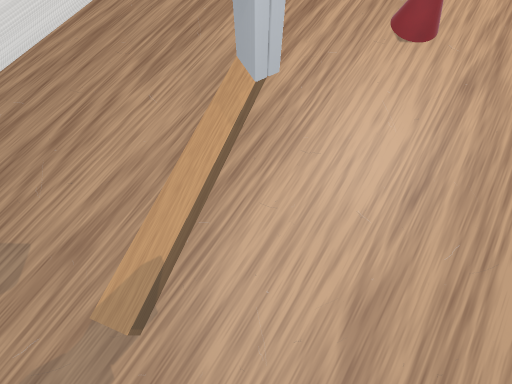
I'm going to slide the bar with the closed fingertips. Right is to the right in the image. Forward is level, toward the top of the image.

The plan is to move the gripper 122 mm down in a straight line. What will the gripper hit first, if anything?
Nothing
